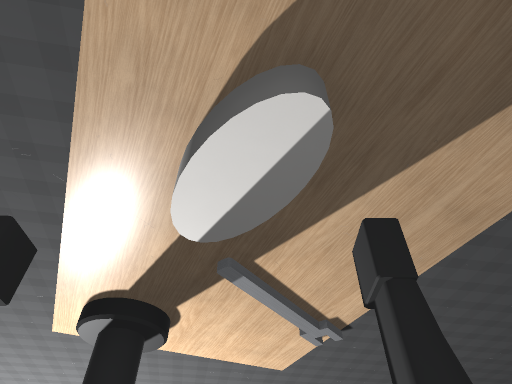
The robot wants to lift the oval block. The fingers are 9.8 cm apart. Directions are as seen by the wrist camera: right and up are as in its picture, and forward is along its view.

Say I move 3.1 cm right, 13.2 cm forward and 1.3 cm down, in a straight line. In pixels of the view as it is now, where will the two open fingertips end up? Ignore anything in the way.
[200, 229] and [348, 230]

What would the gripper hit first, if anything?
The oval block
